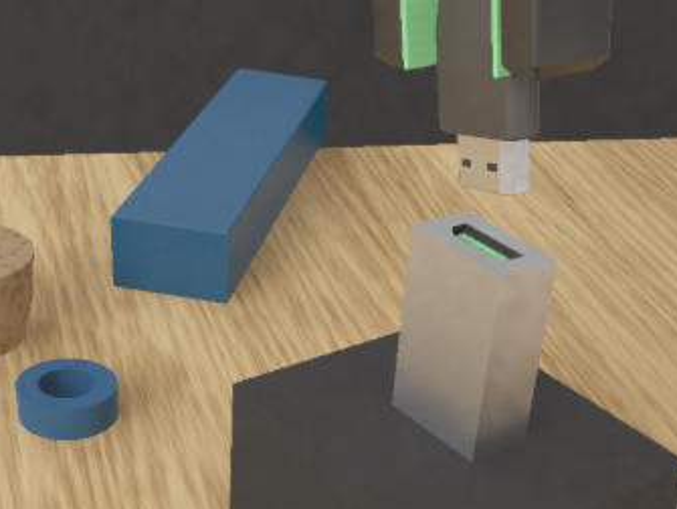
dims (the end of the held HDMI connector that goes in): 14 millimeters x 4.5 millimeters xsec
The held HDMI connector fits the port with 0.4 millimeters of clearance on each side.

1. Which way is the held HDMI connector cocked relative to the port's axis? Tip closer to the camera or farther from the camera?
Closer

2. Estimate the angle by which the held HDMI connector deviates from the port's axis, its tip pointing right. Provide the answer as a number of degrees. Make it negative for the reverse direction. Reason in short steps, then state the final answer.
Tip at (489, 188)
20 mm back along its center line: (486, 62)
If it were straight, that would be at (507, 68)
The difference has a component of 21.1 px left
At about 6.34 px/mm, that's 21.1 / 6.34 = 3.3 mm
Its back end leans asin(3.3 / 20) = 9° that way, so its tip points right
Answer: 9

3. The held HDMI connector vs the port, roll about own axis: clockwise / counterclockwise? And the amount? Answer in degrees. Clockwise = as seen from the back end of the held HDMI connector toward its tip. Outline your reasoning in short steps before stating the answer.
Across its tip, its midline runs from (479, 191) to (499, 186)
Matched to the port, that would run from (479, 191) to (499, 186)
So it's rolled about 0°
Answer: 0°

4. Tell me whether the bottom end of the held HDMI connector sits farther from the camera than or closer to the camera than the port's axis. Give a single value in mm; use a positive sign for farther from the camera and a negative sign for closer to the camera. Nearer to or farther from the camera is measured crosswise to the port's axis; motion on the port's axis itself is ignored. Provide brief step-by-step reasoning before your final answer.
Tip at (489, 188), port at (483, 242)
Gap along the axis ≈ 9.7 mm
Pushed straight in, it lands at (482, 242)
Its miss has a component of 0.4 px closer to the camera
Scale that way ≈ 2.44 px/mm
Offset = 0.4 / 2.44 = 0.2 mm
Answer: -0.2

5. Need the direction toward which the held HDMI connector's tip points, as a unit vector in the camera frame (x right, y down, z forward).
[0.05, 0.91, 0.42]
